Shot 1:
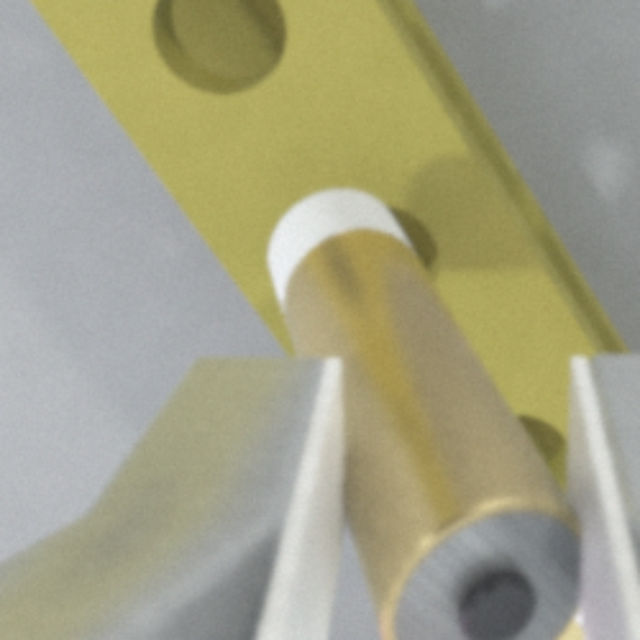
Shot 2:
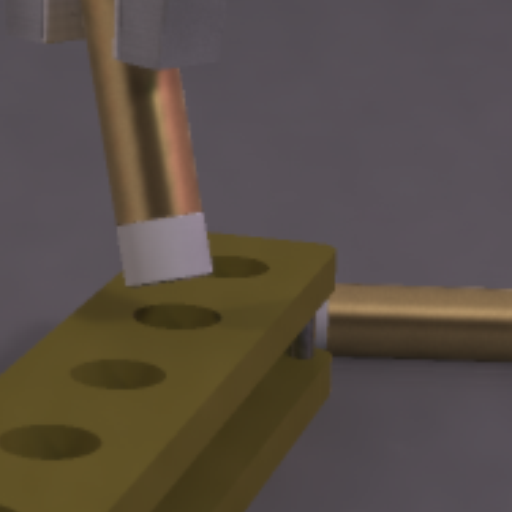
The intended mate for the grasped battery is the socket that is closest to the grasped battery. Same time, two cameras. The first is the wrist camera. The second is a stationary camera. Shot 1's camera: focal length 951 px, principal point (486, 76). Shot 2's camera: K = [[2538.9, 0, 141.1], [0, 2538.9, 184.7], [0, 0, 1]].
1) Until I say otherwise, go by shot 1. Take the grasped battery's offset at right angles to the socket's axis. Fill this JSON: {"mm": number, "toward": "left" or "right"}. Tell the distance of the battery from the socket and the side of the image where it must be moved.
{"mm": 5, "toward": "right"}
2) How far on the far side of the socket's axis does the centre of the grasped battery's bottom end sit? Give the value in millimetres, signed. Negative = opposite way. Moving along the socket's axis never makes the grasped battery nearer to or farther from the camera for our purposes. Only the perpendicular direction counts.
-4
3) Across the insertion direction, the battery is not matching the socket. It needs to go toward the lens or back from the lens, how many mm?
Back from the lens, 4 mm.
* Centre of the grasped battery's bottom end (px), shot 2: (169, 281)
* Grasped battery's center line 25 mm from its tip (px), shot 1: (392, 376)
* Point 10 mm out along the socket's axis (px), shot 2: (178, 258)
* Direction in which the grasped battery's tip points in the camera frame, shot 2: [0.16, 0.99, -0.02]
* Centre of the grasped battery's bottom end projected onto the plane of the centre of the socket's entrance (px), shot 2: (168, 327)
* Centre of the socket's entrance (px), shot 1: (377, 262)
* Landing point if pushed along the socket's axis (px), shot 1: (343, 219)
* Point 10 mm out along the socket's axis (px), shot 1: (369, 303)
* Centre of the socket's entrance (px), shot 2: (176, 316)
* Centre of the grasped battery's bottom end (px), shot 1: (334, 248)
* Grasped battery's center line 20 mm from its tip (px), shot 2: (149, 159)
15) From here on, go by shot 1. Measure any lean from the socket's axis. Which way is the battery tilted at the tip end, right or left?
Left
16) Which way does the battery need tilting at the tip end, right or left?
Right
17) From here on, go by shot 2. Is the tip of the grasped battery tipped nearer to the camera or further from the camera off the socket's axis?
Nearer
